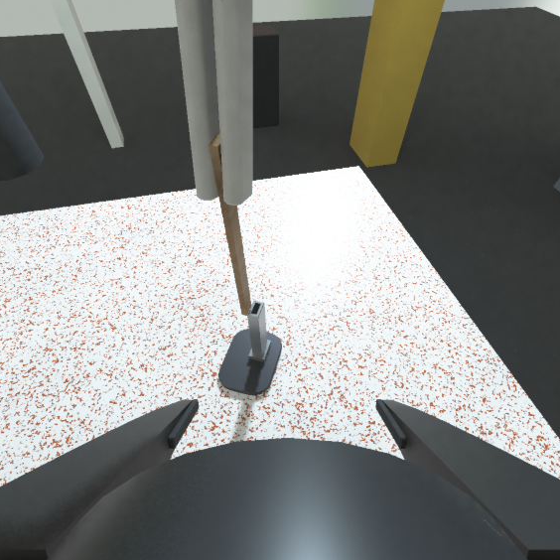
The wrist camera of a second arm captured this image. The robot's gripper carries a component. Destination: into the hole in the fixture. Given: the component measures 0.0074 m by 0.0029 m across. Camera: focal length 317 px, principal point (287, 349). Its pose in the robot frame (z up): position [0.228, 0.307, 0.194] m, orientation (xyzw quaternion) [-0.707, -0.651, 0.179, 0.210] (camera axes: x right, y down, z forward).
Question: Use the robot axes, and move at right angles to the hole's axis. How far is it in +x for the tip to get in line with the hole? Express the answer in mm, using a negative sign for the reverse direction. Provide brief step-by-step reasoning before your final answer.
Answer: Move right ≈ 4.9 mm, along [-0.06, 1.00, 0.00]
Move away from the camera ≈ 1.3 mm, along [-1.00, -0.06, 0.00]
x: 4.9 × -0.06 + 1.3 × -1.0 = -1.6 mm
=> -1.6

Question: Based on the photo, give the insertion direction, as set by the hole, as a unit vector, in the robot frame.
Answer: [0.00, 0.00, -1.00]

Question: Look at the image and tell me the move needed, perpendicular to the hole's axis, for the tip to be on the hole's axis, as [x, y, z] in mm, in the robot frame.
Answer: [-1.6, 4.8, 0.0]

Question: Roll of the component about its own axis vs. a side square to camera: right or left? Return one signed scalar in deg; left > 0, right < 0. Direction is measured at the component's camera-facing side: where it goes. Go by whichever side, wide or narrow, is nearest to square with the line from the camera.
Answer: 26

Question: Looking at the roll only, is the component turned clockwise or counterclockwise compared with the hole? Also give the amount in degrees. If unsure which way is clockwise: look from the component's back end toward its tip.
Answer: 0°

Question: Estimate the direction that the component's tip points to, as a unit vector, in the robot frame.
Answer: [-0.02, 0.02, -1.00]

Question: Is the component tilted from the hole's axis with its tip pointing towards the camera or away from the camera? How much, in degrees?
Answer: away, 1°

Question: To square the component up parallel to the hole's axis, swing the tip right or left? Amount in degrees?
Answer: left, 1°
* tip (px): (246, 309)
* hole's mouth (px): (255, 308)
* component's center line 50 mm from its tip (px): (232, 229)
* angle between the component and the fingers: 16°
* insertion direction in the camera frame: [-0.02, 0.53, 0.85]
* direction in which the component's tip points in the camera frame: [0.00, 0.51, 0.86]
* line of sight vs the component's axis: 39°
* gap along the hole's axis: 1.2 mm
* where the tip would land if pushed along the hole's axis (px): (246, 311)
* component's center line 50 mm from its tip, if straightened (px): (235, 227)
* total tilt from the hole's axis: 1°
